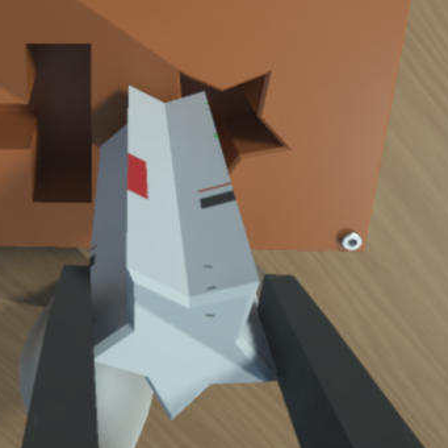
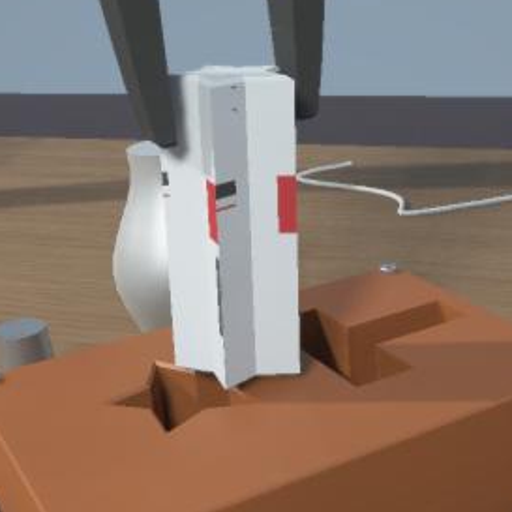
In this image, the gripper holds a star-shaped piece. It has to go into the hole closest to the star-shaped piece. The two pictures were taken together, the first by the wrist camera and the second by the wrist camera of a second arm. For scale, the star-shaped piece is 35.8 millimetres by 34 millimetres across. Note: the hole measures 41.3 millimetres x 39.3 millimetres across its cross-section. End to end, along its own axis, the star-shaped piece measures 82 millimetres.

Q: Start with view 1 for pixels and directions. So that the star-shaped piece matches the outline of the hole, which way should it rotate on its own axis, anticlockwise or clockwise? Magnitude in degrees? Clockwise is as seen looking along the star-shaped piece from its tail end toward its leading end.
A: 4° anticlockwise
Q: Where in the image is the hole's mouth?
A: (219, 128)
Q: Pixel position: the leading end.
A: (160, 132)
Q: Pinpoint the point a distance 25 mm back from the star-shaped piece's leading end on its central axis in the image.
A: (165, 176)
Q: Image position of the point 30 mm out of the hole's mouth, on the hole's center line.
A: (241, 180)
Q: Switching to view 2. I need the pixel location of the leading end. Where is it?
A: (242, 364)
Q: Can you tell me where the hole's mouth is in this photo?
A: (185, 390)
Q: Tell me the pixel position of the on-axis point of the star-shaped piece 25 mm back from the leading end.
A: (238, 282)
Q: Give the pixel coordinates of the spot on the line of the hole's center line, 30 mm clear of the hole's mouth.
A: (173, 290)
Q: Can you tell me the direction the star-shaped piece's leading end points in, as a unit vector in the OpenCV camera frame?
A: [0.01, 0.93, 0.36]
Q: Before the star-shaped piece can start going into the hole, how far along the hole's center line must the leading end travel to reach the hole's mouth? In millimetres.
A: 2.4 mm
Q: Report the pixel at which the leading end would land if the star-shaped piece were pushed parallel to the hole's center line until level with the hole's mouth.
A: (242, 371)
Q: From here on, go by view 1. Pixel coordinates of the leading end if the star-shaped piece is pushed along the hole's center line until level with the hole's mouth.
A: (160, 129)
